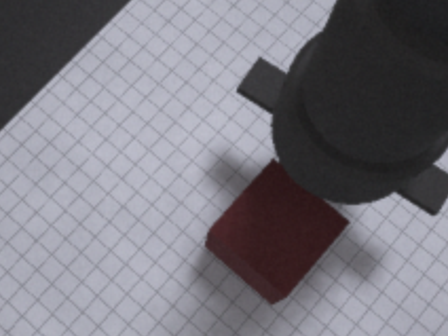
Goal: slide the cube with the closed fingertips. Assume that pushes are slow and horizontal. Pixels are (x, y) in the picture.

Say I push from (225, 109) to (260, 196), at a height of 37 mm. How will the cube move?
It slides along with almost no turn.
